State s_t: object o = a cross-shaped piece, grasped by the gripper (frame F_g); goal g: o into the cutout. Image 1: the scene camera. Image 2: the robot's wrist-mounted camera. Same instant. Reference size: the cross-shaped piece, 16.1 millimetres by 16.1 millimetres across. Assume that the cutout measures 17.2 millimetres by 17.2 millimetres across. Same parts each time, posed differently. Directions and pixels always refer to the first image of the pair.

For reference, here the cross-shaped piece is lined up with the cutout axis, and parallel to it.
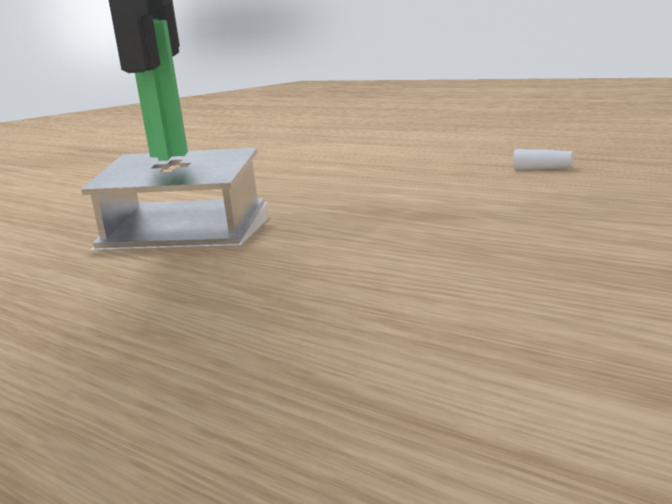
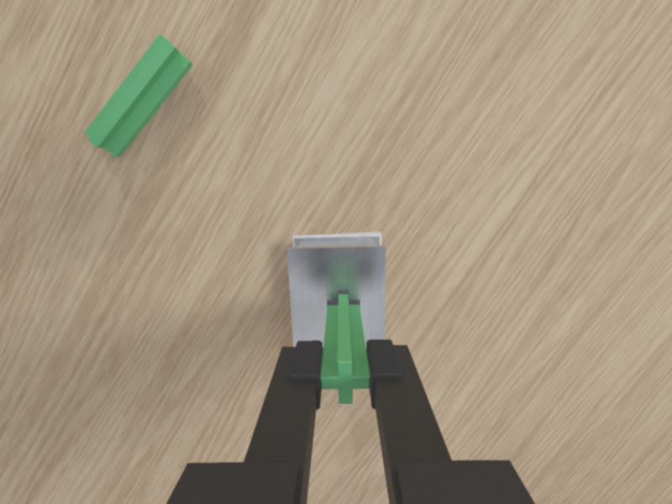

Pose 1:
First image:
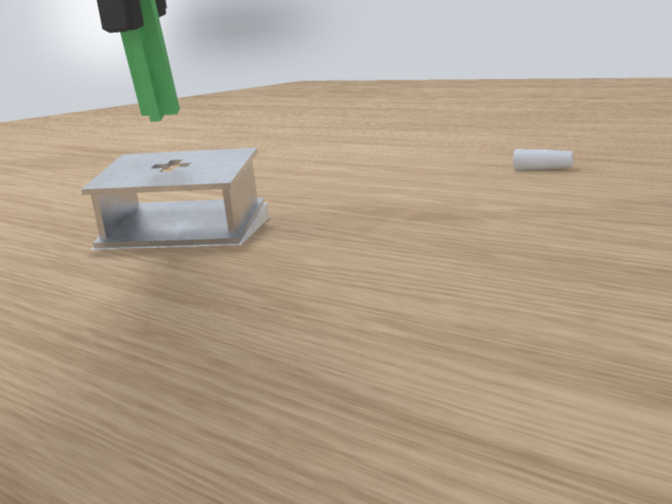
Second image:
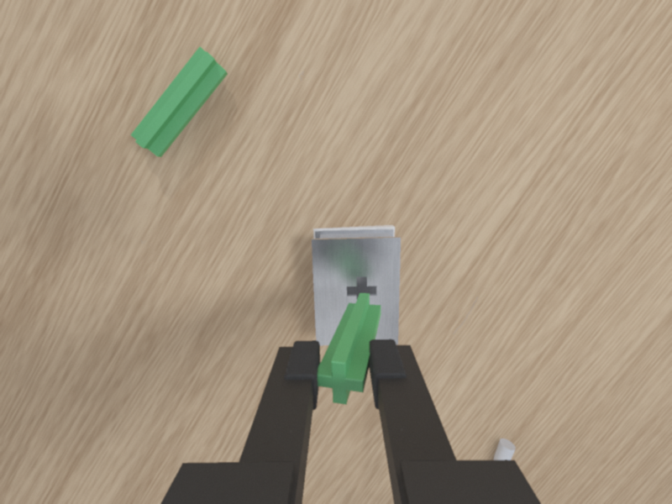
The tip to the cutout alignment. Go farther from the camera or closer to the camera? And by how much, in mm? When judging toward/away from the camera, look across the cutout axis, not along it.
Closer, 0.1 mm

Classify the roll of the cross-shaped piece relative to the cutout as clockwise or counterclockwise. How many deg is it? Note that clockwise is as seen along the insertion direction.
0°

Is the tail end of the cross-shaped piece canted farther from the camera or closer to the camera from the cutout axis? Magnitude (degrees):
Closer, 12°

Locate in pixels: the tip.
(161, 113)
